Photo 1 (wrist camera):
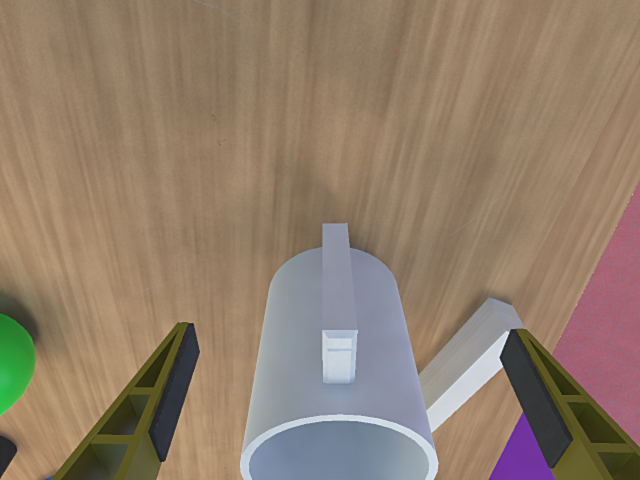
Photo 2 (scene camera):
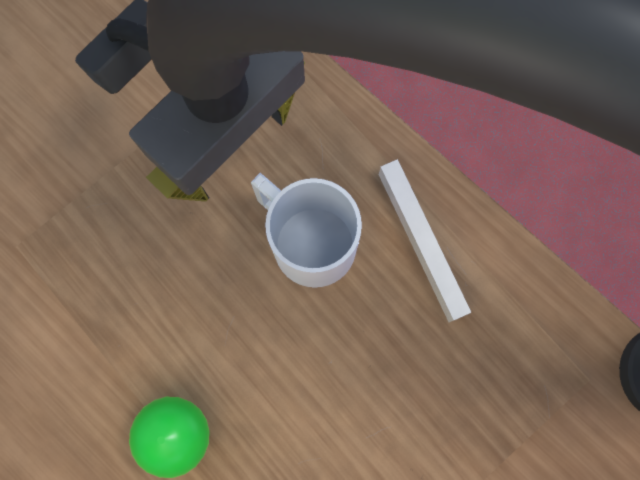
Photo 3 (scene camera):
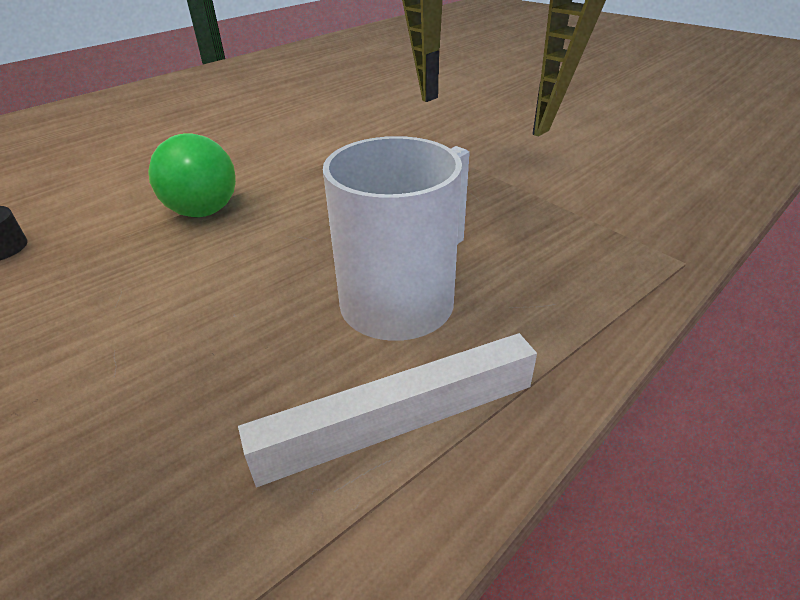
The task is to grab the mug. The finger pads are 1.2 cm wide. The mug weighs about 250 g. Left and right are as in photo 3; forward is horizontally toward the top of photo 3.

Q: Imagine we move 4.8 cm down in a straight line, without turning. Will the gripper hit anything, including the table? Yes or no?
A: No
